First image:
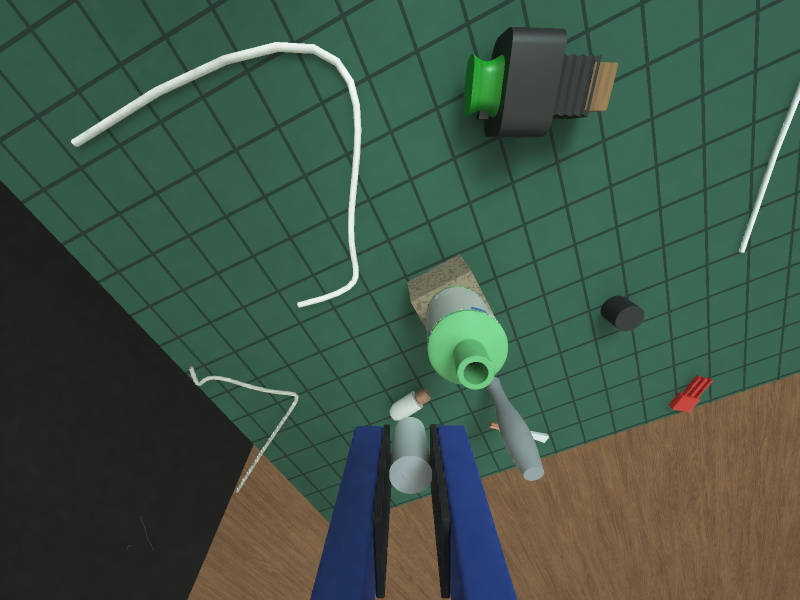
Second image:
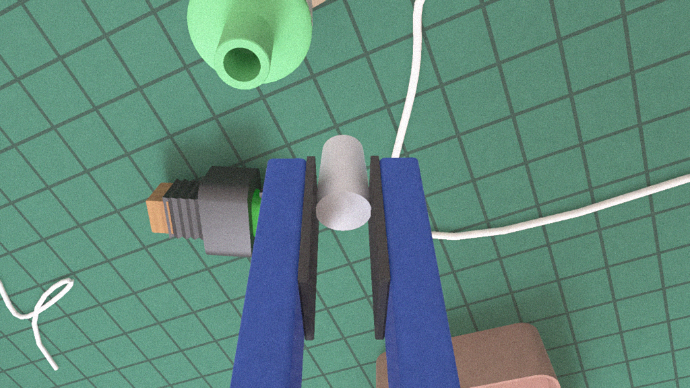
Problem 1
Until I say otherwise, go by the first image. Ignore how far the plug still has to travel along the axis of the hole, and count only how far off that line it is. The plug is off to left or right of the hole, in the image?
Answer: Left

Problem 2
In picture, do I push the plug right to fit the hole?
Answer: Yes

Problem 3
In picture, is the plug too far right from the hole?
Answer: No

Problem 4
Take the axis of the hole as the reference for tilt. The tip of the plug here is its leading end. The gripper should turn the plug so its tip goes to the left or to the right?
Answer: So the tip goes to the right.

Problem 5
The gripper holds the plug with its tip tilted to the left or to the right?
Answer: The tip is tilted to the left.

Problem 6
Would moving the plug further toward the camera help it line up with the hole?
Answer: No

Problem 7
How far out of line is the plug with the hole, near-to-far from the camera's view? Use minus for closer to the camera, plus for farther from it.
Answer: -6.2 mm

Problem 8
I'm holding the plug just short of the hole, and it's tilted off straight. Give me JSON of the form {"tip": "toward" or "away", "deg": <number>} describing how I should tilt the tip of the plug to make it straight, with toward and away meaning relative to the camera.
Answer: {"tip": "toward", "deg": 2}

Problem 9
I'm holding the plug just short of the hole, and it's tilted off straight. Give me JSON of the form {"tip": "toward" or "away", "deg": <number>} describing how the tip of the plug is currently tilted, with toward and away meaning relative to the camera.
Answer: {"tip": "away", "deg": 2}

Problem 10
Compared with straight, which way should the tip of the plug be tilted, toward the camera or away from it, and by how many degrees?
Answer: Toward the camera, 2°
